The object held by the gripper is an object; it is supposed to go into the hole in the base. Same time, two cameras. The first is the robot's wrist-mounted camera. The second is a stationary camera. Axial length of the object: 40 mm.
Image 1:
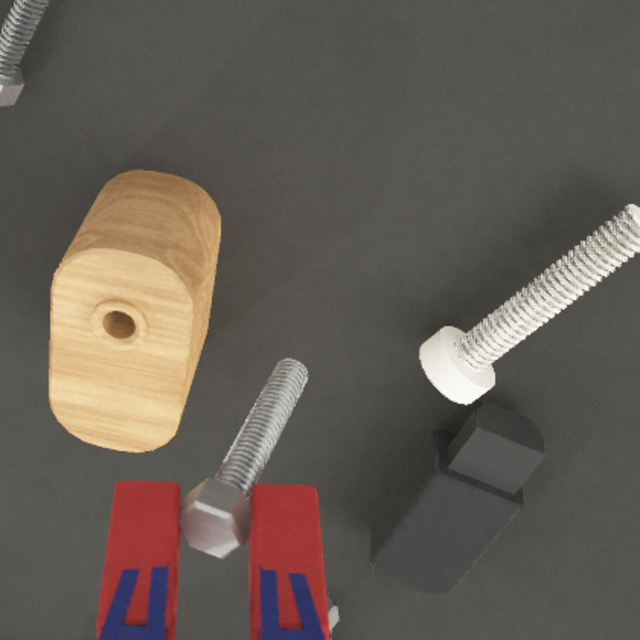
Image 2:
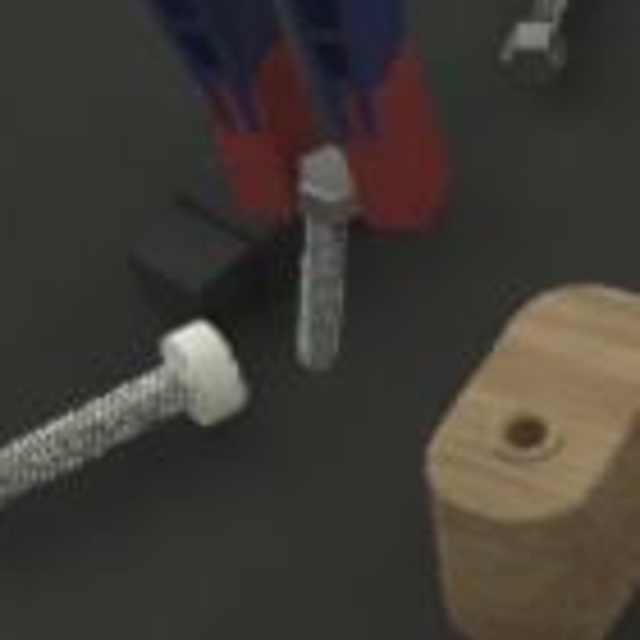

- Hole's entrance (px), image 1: [117, 328]
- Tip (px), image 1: [292, 371]
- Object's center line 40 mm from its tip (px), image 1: [208, 532]
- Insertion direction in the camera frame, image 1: [0.18, -0.55, 0.81]
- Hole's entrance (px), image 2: [525, 429]
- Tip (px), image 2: [316, 353]
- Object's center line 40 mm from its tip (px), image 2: [331, 171]
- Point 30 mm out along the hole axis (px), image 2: [506, 281]
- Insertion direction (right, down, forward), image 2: [0.09, 0.78, 0.62]
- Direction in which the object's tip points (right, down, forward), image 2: [-0.09, 0.73, 0.68]
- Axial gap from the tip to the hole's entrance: 6.1 mm
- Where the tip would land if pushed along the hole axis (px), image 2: [321, 382]
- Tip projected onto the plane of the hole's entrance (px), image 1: [296, 350]
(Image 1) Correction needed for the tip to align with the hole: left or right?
Left
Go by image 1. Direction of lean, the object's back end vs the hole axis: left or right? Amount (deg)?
Left, 11°
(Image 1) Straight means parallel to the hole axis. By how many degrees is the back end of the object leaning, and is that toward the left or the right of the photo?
11°, toward the left.
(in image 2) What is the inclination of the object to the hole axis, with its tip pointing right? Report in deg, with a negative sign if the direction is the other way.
-9
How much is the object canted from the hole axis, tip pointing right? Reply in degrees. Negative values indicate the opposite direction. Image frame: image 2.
-9
